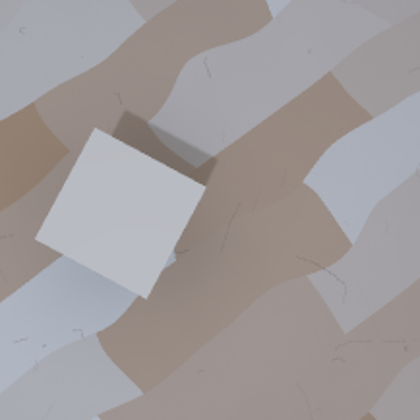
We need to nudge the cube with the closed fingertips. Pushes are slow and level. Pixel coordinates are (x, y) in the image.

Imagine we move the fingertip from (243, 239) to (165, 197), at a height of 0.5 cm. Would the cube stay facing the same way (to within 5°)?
No
